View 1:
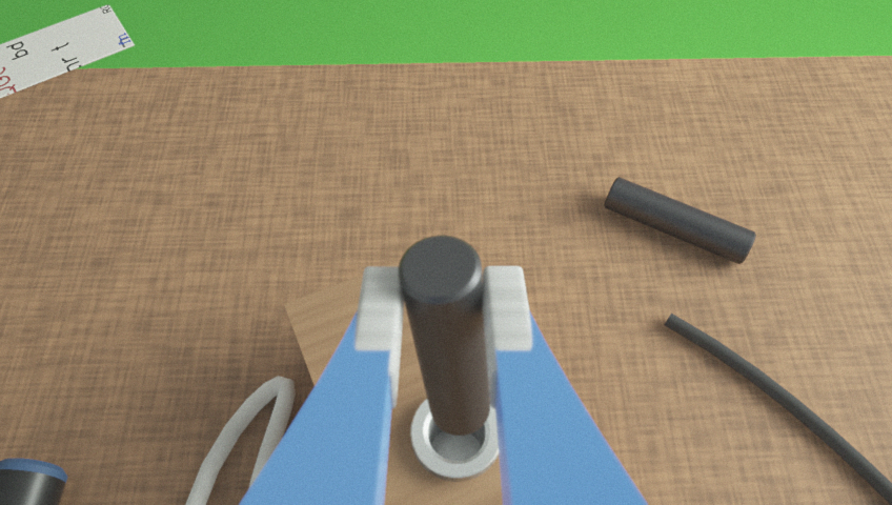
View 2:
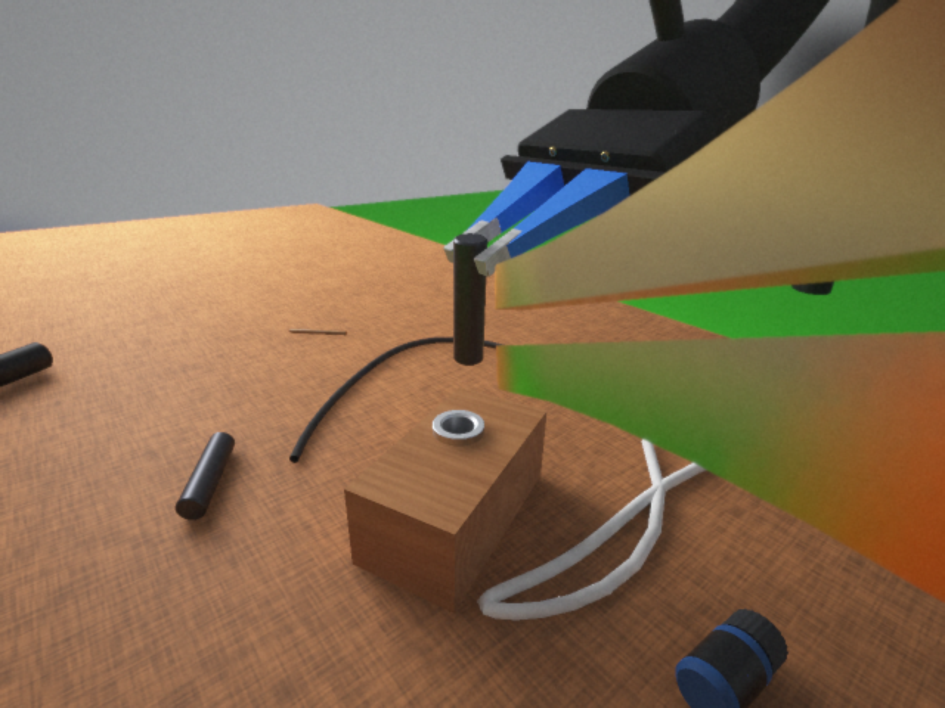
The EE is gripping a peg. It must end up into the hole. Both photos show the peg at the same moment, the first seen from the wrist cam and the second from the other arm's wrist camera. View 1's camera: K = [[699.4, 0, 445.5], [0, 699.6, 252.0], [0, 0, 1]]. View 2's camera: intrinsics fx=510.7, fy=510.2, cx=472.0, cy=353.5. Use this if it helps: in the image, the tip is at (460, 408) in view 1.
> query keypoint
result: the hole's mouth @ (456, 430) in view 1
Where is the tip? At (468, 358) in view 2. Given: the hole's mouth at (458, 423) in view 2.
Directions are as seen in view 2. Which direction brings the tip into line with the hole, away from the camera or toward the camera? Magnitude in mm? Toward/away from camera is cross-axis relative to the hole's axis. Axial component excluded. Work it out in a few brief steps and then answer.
View 2: tip at (468, 358), hole at (458, 423)
View 1: tip at (460, 408), hole at (456, 430)
Let g be the gap along the axis, d the offset away from view 2's camera, and s the offset to the right in view 2
s ≈ 4.7 mm
In view 2 it looks 33.1 mm out along the axis: 0.84 g + 0.55 d - 0.01 s = 33.1
In view 1 it looks 0.6 mm across the axis (right is positive): 0.82 d - 0.57 s = 0.6
Solving: g = 36.8 mm, d = 4.0 mm
So: toward, 4.0 mm

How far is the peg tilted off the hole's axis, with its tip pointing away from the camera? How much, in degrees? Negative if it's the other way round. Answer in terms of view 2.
6
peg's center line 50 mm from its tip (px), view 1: (445, 306)
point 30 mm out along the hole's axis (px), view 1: (458, 394)
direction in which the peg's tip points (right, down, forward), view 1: [0.08, 0.59, 0.81]
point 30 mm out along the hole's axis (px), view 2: (459, 374)
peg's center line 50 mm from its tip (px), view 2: (470, 267)
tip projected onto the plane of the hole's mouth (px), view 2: (467, 419)
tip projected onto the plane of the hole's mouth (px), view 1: (457, 450)

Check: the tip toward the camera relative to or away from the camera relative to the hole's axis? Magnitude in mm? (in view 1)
toward, 6.2 mm

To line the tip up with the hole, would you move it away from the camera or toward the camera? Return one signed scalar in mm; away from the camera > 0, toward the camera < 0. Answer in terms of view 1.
6.2
